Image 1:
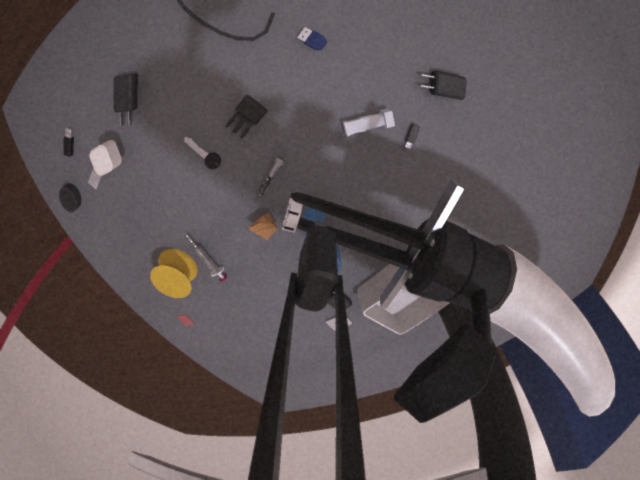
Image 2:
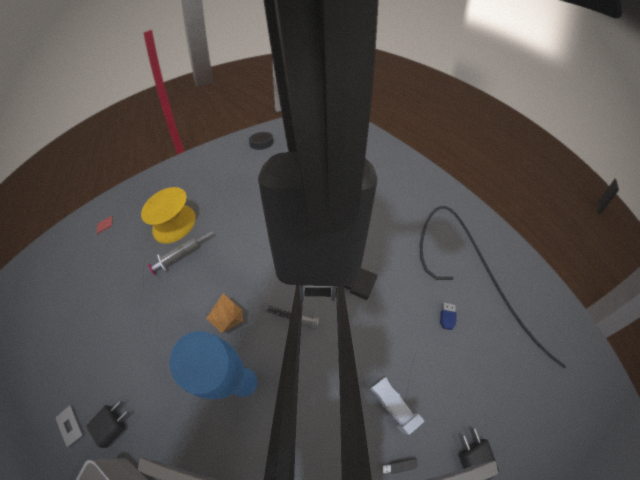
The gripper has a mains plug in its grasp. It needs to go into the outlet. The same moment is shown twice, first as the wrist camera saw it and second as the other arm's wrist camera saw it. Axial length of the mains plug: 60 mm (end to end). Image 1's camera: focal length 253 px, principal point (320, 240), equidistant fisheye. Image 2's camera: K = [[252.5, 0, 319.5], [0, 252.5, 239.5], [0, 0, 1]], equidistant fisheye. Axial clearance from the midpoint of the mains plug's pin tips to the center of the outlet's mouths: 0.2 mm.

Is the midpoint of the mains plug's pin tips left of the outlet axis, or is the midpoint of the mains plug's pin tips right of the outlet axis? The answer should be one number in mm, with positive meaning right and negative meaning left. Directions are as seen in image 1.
18.4

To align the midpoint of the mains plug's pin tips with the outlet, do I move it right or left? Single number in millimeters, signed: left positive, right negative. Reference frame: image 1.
18.4

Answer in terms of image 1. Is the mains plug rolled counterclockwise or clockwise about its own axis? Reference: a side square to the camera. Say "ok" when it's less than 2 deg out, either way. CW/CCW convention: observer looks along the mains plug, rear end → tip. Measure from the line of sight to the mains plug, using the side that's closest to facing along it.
Clockwise

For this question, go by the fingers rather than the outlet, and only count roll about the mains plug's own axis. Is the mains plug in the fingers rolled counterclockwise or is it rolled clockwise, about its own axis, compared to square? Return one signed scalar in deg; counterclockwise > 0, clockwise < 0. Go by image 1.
-16

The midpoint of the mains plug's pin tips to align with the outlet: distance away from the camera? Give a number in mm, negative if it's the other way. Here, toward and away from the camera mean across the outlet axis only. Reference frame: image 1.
-3.9
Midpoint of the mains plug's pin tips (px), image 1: (317, 229)
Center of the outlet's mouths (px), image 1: (291, 220)
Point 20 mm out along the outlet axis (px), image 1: (287, 237)
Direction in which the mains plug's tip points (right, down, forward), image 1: [0.01, -0.58, 0.82]
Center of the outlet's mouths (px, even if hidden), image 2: (319, 260)
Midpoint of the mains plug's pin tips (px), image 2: (317, 294)
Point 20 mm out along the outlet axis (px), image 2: (320, 229)
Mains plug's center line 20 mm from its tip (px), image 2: (317, 265)
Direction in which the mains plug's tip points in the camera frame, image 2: [-0.01, 0.70, 0.72]
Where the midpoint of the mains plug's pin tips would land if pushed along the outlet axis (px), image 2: (317, 294)
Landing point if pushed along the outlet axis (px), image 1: (317, 228)

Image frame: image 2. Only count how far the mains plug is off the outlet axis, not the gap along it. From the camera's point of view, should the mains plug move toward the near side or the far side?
Toward the far side.

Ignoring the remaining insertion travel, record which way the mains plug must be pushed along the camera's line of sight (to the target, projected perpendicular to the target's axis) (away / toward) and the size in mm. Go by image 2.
Away, 18.8 mm
